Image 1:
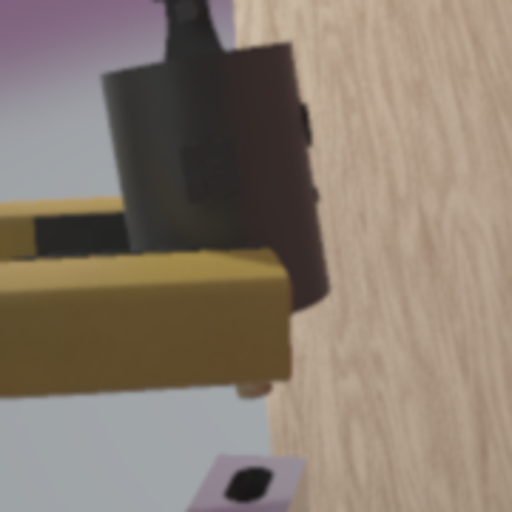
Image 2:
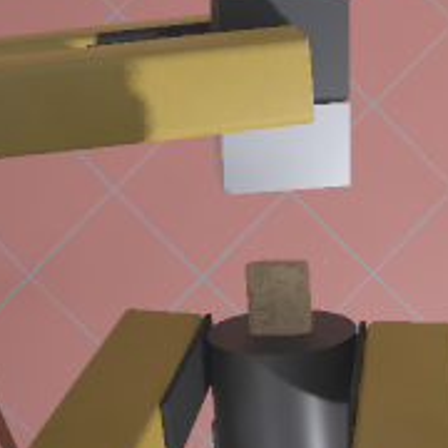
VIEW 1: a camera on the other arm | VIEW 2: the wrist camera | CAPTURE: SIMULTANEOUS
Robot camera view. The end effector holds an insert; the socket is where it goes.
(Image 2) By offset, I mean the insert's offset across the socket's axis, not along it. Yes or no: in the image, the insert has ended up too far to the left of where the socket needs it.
Yes
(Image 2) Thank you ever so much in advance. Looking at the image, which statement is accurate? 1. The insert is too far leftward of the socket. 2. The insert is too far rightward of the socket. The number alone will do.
1
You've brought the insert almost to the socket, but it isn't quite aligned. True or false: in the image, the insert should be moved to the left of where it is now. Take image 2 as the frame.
False
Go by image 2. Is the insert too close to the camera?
No.
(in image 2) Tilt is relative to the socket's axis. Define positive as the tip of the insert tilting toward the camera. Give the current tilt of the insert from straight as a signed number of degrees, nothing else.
-8
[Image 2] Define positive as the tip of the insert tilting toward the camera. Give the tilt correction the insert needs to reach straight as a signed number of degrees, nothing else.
8
